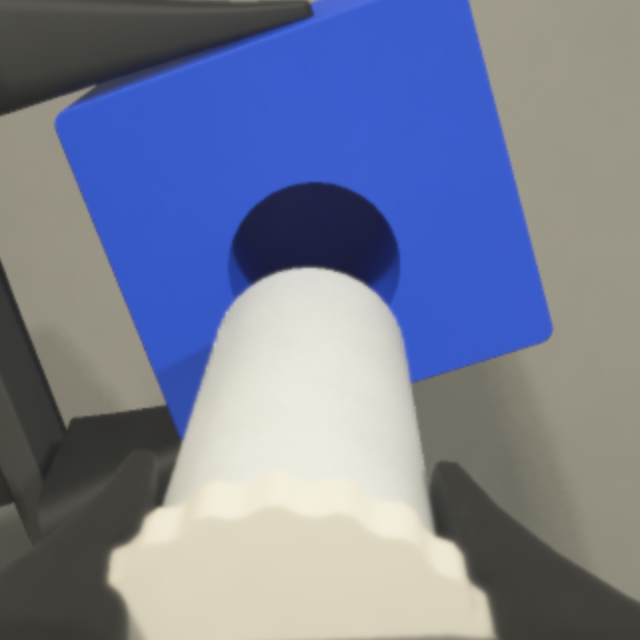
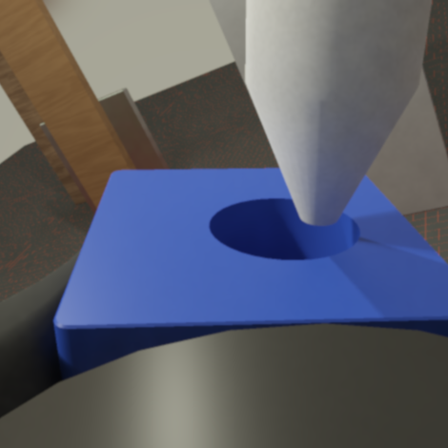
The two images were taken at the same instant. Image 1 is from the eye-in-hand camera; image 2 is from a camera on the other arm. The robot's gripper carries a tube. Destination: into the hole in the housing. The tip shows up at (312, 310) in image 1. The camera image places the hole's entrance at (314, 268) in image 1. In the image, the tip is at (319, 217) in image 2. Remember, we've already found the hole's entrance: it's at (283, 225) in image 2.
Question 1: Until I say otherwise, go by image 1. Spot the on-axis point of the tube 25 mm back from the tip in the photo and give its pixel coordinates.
(308, 368)

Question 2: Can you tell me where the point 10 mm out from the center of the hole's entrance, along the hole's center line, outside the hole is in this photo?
(315, 287)

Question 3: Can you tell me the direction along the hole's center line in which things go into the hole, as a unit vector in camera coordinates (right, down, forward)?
[0.02, -0.39, 0.92]

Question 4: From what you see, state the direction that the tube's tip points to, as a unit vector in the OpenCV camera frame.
[0.06, -0.38, 0.92]

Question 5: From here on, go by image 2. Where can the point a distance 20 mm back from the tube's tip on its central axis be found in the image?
(328, 95)

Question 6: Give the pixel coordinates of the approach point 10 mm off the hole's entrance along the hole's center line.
(286, 168)

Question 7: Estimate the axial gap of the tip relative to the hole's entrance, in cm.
0.22

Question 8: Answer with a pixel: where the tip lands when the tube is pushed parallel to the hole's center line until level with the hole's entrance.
(317, 229)

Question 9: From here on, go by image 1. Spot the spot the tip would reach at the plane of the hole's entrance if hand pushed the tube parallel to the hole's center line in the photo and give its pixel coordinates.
(312, 306)

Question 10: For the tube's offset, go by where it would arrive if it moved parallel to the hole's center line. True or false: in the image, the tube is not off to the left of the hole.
False

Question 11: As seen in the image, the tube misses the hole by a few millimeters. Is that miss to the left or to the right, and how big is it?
To the left, 0.7 mm

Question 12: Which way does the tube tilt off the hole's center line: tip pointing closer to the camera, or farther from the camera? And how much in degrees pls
1° farther

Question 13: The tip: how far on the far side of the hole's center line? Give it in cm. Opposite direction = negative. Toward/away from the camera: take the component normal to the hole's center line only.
0.57

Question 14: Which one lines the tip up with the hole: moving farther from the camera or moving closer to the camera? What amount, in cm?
0.57 cm closer
